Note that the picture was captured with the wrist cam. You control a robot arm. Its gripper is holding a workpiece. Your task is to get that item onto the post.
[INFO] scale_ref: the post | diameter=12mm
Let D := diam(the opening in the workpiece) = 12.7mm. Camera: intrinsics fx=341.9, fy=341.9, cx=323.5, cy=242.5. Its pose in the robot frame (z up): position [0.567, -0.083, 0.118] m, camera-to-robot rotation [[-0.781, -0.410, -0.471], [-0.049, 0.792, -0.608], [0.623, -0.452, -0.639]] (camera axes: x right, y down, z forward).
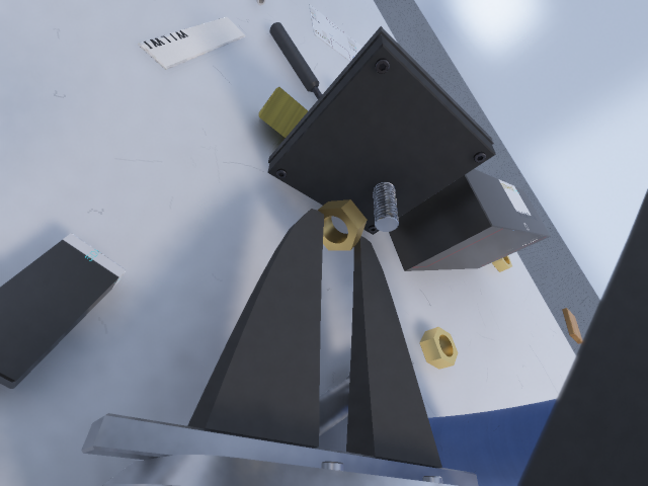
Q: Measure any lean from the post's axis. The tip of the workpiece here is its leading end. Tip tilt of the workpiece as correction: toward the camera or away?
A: As correction, the tip should be tilted 25° toward the camera.
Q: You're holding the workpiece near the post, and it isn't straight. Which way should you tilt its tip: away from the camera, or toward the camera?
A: toward
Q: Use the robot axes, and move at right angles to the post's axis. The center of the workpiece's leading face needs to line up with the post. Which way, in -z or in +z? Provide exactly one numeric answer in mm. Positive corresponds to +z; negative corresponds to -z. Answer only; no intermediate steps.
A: +2.2
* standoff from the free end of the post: 11.0 mm
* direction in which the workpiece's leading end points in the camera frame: [0.46, -0.44, 0.77]
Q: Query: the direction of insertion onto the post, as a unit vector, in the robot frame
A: [0.00, -1.00, 0.00]
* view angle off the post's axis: 50 degrees
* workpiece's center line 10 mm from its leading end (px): (334, 229)
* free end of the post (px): (386, 224)
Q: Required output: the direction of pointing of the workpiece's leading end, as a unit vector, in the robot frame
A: [-0.54, -0.84, -0.01]
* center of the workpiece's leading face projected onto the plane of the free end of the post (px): (344, 202)
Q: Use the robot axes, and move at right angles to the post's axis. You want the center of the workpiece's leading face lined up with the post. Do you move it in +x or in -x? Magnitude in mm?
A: -x, 25.9 mm
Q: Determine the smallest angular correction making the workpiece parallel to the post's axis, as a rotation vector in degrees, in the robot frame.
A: [-1, 0, 33]
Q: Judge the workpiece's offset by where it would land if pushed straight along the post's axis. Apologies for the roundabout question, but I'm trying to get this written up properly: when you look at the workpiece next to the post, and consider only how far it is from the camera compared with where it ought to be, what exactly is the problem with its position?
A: It's too close to the camera
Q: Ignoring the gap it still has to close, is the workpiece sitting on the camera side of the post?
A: Yes
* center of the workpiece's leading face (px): (344, 220)
